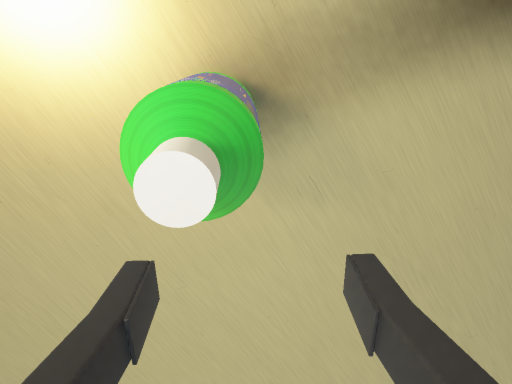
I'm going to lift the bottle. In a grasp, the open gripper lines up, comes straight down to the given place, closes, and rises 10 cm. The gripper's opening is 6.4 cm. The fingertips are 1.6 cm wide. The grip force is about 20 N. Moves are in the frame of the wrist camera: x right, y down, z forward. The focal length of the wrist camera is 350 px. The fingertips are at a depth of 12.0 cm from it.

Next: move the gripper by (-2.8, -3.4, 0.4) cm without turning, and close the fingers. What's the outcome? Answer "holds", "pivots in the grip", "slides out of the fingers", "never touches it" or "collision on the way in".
holds

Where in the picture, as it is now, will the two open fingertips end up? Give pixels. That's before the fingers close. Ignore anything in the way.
(82, 181) and (263, 176)

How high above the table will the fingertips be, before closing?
13.3 cm

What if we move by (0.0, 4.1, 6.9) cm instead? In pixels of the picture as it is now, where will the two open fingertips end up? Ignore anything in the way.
(193, 324) and (312, 320)

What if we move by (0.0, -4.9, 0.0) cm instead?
(157, 135) and (344, 131)

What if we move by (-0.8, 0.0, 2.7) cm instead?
(156, 263) and (309, 259)

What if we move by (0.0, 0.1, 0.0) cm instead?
(156, 283) and (343, 277)

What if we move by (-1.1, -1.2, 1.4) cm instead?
(138, 238) and (305, 233)

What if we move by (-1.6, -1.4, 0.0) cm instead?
(110, 237) and (297, 232)
